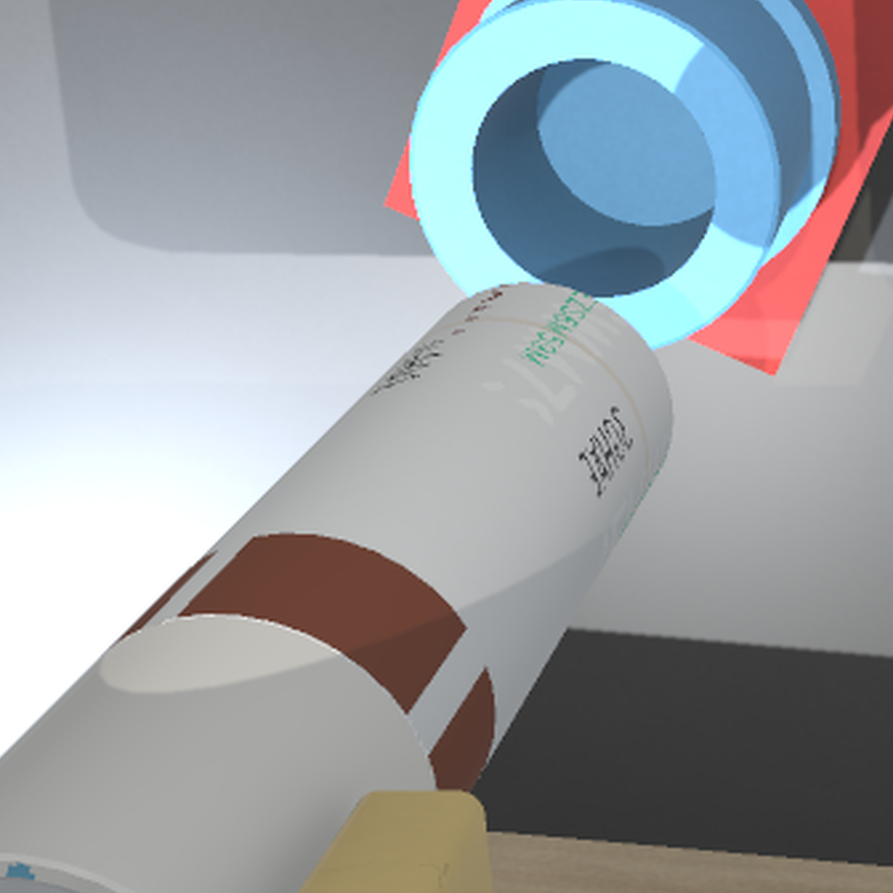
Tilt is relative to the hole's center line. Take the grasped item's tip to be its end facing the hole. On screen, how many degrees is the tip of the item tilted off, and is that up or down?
1.8°, up

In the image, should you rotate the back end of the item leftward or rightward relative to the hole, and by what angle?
Rightward, 3.5°

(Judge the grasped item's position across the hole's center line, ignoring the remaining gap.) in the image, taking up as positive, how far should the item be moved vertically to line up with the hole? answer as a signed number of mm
+10.8 mm

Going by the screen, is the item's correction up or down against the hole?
The correction is up on the screen.

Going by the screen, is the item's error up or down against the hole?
The error is down on the screen.
